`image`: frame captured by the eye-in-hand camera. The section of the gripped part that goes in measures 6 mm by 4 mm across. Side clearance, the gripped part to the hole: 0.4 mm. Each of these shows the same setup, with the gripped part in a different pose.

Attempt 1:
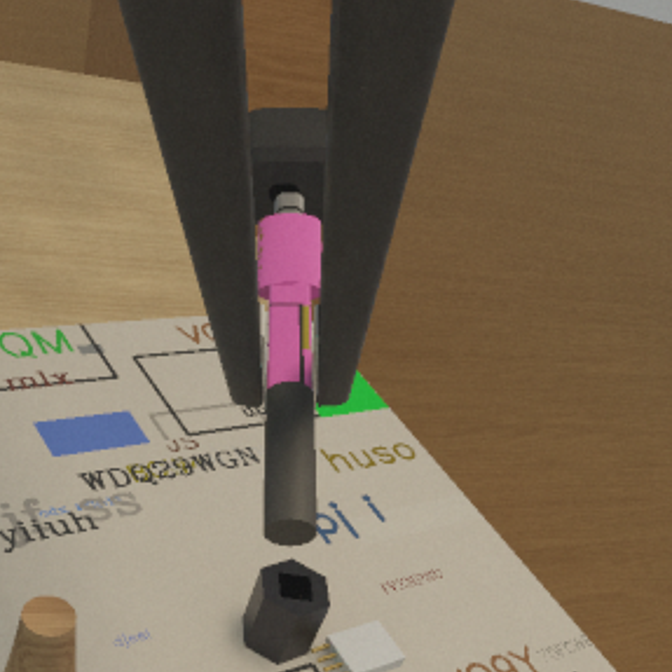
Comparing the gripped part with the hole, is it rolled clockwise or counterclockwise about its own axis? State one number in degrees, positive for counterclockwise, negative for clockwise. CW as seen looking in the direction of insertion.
1
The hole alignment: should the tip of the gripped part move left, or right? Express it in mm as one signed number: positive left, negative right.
1.2
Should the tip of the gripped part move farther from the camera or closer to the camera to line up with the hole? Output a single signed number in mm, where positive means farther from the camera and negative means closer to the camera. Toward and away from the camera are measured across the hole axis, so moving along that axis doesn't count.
0.3
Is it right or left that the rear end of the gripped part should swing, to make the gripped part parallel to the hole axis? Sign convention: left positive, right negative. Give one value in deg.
0
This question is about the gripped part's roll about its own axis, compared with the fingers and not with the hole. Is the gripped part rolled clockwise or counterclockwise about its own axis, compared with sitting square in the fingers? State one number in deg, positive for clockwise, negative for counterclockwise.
0
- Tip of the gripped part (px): (289, 201)
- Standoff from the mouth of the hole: 3.0 mm

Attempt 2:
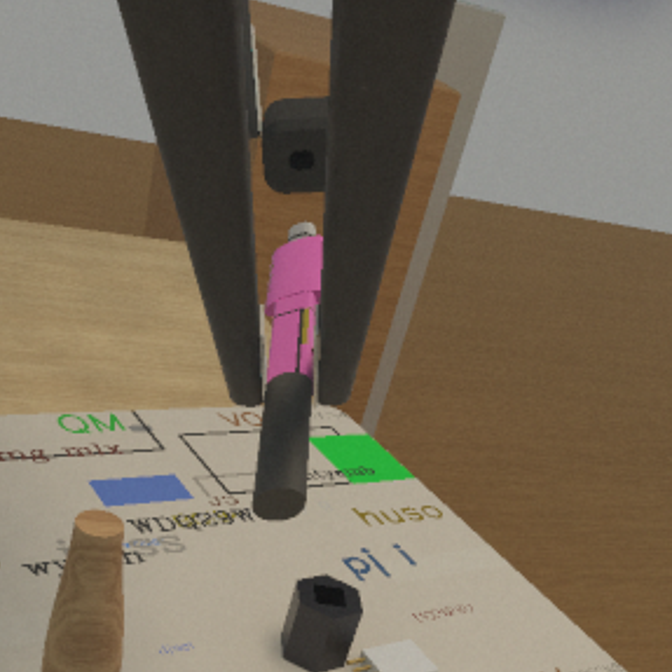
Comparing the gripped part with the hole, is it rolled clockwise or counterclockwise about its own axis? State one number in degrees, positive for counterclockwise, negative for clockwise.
16
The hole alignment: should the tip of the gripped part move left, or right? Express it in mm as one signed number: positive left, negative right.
-0.2
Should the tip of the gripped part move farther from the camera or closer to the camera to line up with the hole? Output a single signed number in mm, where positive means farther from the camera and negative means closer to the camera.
3.7
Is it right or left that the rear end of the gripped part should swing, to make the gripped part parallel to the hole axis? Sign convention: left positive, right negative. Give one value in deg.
-2
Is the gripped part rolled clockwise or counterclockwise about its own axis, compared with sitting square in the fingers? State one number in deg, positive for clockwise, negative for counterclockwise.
-18
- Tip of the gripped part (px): (302, 231)
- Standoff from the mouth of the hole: 48.1 mm

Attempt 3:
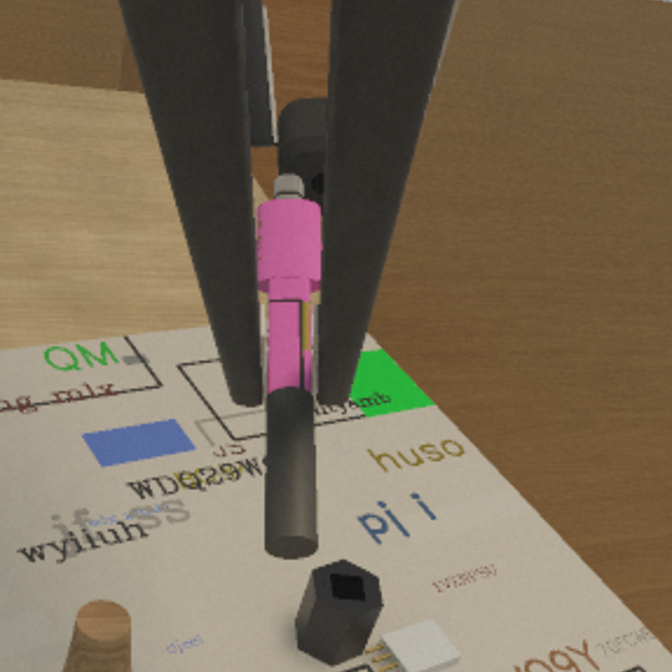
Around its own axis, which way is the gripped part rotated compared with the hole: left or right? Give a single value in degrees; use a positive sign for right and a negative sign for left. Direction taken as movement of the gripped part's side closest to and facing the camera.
3
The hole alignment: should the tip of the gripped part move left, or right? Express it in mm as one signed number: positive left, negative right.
-8.2
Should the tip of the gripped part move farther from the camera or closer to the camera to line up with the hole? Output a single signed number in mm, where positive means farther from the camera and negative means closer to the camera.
1.9
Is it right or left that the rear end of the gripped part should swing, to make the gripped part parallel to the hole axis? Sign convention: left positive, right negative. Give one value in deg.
0
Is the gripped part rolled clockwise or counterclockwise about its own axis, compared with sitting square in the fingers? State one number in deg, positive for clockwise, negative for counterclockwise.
0
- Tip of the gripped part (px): (288, 183)
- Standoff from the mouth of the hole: 2.4 mm

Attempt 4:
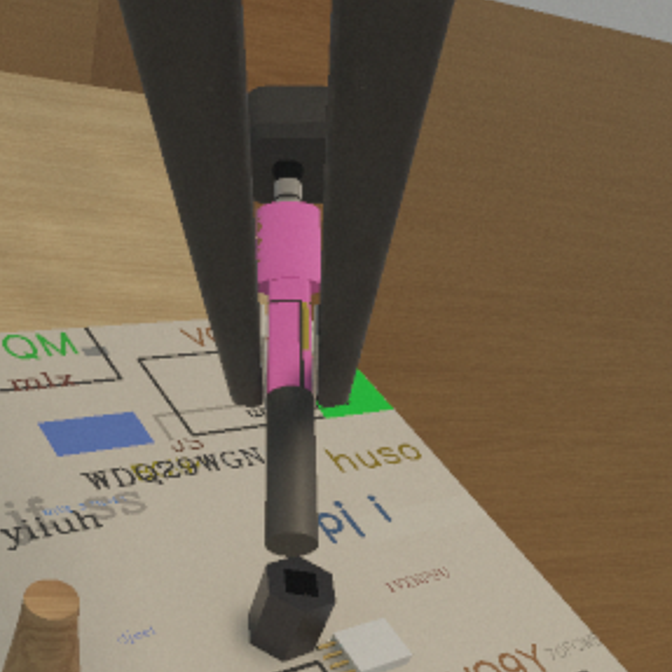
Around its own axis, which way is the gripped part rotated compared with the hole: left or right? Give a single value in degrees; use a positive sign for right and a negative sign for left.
0
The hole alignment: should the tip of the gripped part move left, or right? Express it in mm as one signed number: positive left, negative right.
0.0
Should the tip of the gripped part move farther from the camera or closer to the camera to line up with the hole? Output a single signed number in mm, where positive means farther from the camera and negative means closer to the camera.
0.4
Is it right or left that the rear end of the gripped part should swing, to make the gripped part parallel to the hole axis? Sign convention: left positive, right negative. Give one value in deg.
0
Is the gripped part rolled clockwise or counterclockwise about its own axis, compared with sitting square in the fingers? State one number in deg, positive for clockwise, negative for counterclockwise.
0
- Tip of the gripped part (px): (287, 186)
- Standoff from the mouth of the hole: 6.2 mm

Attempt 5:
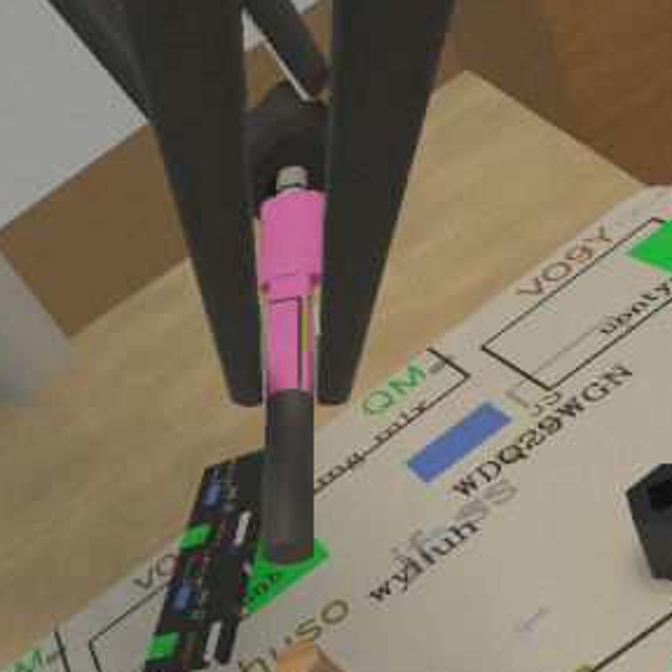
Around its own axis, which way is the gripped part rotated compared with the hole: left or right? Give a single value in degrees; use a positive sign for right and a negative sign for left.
33
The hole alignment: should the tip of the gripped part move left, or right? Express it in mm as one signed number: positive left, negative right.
2.6
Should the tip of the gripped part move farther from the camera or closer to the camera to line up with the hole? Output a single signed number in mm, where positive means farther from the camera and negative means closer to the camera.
4.1
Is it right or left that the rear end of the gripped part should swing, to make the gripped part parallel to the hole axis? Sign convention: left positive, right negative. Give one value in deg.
-1
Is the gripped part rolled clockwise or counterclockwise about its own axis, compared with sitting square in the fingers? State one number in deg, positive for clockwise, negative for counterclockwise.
-12
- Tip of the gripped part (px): (292, 175)
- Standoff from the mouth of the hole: 3.1 mm
